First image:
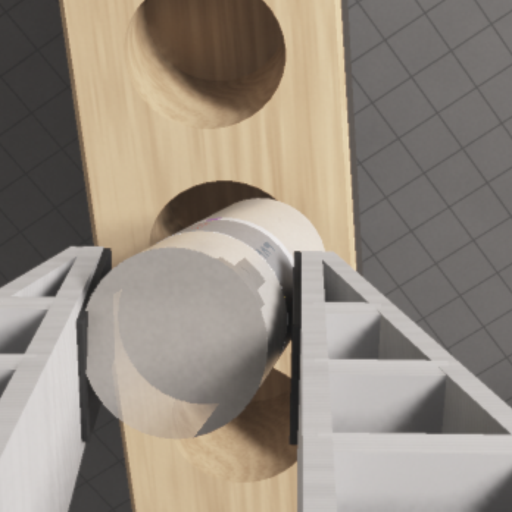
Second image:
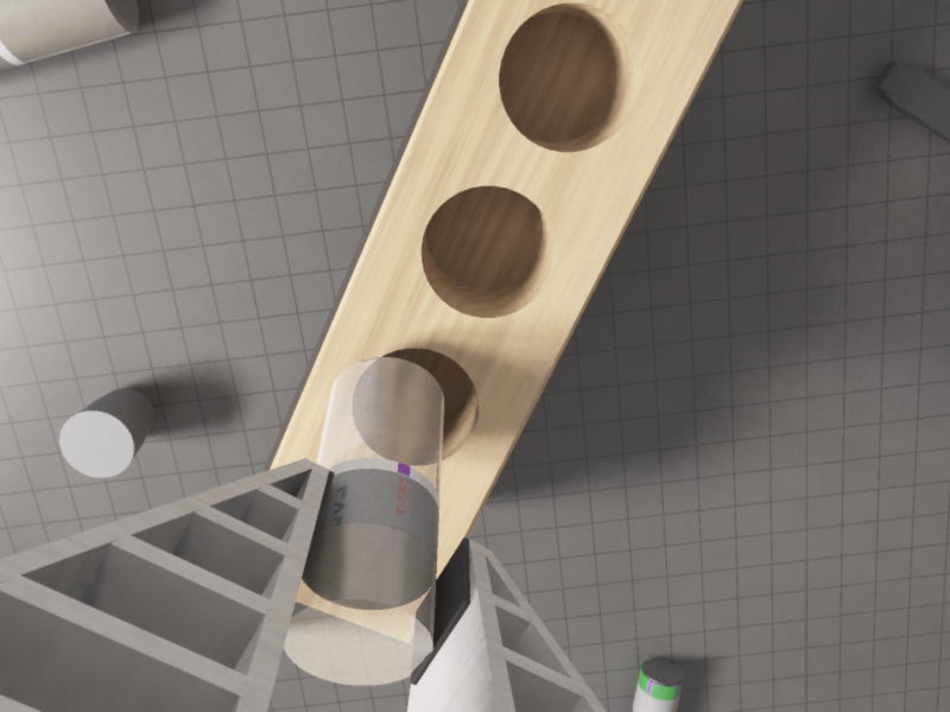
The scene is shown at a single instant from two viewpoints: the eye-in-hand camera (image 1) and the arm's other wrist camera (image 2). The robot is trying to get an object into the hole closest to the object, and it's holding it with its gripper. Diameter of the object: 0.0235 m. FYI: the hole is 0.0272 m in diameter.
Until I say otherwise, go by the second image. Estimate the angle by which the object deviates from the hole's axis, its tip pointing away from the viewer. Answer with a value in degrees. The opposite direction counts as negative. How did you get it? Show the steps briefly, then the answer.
If it were straight, the object would be seen about 21° from end-on
It's seen about 42° from end-on
Its tail end leans 42 - 21 = 21° away from the viewer, so its tip points toward the viewer
So: -21
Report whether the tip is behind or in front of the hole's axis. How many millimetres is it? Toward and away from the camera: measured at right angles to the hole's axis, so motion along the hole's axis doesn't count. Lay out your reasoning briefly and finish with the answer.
The second image: tip at (388, 397), hole at (415, 408)
The first image: tip at (261, 264), hole at (225, 249)
Let g be the gap along the axis, d the offset away from the second image's camera, and s the offset to the right in the second image
s ≈ -6.0 mm
In the second image it looks -1.5 mm out along the axis: 0.37 g + 0.93 d + 0.04 s = -1.5
In the first image it looks 1.6 mm out along the axis: 0.47 g - 0.79 d + 0.4 s = 1.6
Solving: g = 3.7 mm, d = -2.8 mm
So: 2.8 mm in front
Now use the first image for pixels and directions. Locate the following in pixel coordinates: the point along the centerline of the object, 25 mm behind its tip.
(231, 291)
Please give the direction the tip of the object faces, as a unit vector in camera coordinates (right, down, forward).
[0.12, 0.01, 0.99]
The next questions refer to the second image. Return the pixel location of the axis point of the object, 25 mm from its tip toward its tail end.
(377, 486)
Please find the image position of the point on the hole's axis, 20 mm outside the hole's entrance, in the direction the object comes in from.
(410, 446)
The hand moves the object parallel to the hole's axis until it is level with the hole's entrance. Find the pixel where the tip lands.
(389, 391)
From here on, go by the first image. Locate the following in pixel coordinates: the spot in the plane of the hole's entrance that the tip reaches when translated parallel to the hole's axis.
(262, 253)
